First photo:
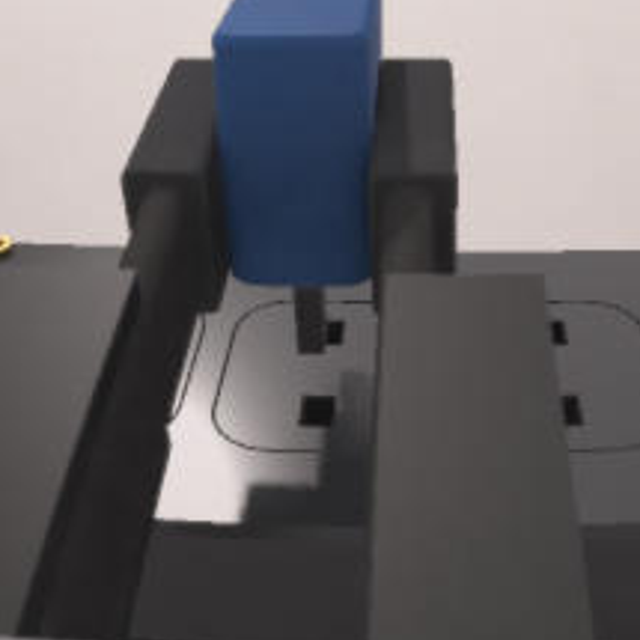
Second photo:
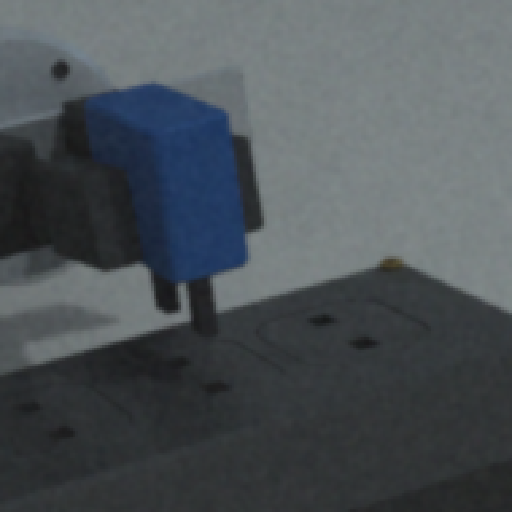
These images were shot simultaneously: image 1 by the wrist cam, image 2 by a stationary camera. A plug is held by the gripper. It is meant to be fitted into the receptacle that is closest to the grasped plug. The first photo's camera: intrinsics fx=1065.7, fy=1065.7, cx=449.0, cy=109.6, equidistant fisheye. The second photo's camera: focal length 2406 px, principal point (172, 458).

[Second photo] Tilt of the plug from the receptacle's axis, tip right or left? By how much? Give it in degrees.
0.0°

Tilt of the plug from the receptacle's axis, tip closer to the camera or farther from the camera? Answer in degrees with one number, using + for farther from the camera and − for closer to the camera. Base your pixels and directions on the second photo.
+0.1

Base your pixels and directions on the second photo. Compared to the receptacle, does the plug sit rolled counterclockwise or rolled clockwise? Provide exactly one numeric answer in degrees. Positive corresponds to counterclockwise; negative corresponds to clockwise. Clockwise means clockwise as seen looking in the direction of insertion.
0.0

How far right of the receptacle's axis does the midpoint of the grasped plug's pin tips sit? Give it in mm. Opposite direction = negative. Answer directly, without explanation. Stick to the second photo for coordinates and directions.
-0.1
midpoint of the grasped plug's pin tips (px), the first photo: (319, 305)
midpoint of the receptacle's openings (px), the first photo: (323, 369)
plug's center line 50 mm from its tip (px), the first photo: (306, 5)
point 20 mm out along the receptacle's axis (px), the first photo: (317, 268)
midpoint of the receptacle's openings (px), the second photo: (196, 374)
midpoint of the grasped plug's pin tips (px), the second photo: (187, 321)
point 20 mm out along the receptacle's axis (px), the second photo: (183, 295)
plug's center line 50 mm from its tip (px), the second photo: (155, 116)
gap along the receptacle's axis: 13.3 mm
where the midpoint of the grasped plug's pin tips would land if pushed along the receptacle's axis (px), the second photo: (195, 374)
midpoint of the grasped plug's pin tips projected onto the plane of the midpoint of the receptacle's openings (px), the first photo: (323, 370)
